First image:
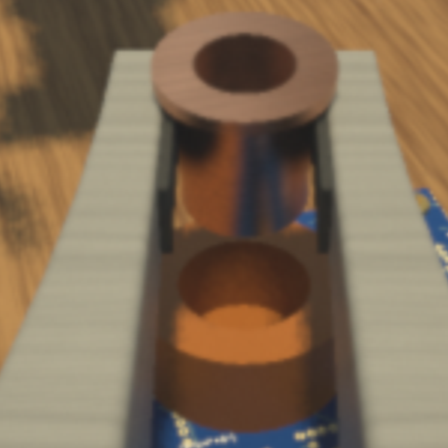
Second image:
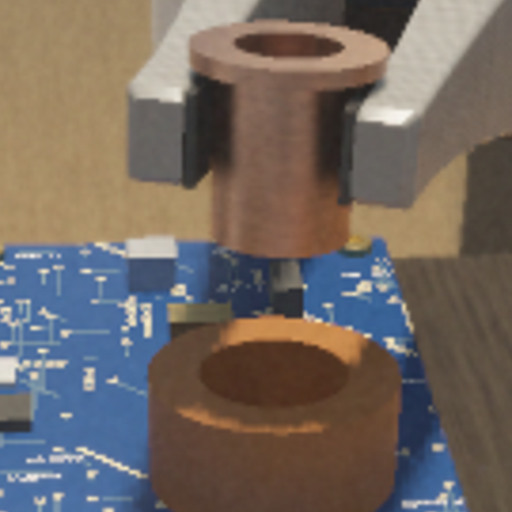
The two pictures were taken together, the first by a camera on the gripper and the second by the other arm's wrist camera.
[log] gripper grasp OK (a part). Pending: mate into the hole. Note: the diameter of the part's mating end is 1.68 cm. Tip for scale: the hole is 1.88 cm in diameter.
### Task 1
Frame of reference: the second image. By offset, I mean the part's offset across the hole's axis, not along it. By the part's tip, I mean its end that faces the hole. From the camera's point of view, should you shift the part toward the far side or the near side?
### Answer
The near side

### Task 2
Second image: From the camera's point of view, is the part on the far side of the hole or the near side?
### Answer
The far side

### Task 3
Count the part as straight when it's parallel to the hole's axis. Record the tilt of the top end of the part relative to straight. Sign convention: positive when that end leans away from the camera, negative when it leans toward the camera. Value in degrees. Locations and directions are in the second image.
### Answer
5°

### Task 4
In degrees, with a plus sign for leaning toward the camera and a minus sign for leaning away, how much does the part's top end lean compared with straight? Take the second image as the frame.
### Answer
-5°
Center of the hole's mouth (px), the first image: (244, 283)
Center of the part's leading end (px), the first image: (244, 192)
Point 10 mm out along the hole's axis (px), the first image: (245, 228)
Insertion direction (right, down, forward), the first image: [-0.01, 0.86, 0.52]
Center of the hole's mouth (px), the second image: (274, 372)
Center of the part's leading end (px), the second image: (279, 234)
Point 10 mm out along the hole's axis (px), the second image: (275, 295)
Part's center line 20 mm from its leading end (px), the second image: (288, 54)
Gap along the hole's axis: 17.0 mm
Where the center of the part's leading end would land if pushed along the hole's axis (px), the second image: (277, 368)
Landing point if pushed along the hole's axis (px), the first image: (243, 288)

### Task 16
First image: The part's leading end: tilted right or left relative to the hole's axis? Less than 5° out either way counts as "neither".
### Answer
neither
